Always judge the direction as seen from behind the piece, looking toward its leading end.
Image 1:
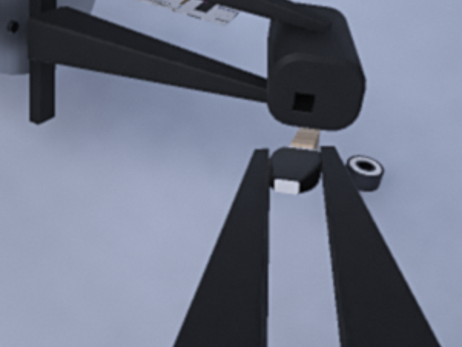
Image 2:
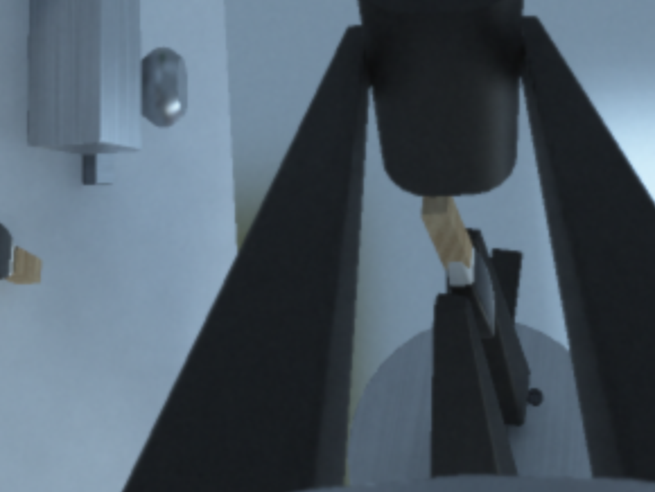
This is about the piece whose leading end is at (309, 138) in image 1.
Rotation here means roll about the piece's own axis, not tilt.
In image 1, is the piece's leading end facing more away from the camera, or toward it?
away

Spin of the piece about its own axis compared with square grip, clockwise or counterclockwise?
clockwise
